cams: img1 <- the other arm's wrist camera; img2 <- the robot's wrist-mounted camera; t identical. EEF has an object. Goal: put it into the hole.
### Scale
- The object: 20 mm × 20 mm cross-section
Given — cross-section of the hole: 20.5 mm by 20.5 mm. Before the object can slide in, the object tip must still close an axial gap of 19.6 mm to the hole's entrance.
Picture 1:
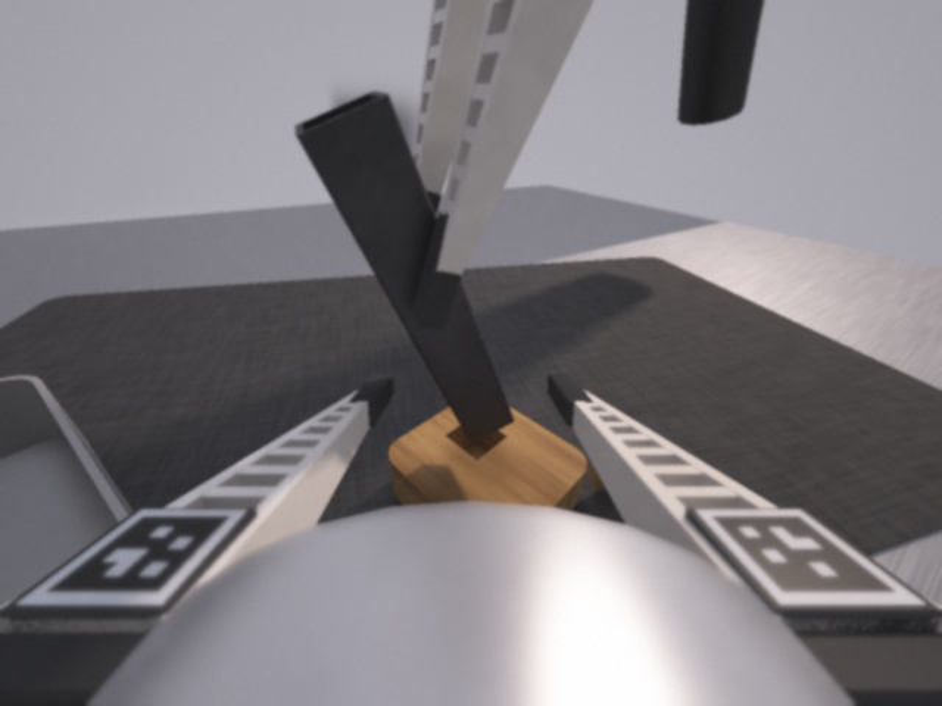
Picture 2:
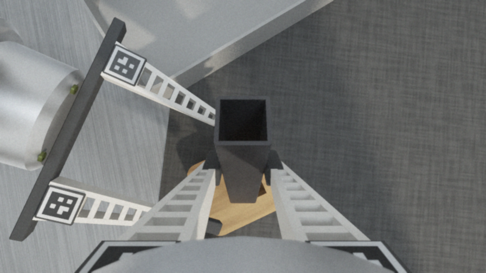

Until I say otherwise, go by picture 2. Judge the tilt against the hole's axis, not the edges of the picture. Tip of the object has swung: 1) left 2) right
2

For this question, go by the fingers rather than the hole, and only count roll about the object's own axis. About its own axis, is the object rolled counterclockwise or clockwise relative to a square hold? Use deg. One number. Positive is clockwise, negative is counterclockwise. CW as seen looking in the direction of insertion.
0

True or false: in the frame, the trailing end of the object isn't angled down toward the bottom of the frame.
True

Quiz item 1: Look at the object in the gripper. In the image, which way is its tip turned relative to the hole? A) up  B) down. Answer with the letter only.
B

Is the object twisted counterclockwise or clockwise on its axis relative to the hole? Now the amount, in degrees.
Clockwise, 25 degrees
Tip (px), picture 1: (483,415)
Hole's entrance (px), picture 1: (476,436)
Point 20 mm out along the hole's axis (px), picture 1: (478,402)
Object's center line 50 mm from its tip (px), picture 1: (441,327)
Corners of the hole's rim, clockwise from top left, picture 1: (444,435), (475,414), (507,436), (477,460)
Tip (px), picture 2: (243,190)
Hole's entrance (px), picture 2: (251,187)
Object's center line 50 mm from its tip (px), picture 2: (243,171)
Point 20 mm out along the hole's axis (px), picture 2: (253,191)
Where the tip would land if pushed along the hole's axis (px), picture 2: (241,186)
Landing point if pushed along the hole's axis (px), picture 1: (481,448)

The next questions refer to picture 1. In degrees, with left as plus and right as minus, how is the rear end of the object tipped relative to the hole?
+18°

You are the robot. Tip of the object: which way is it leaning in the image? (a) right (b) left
a
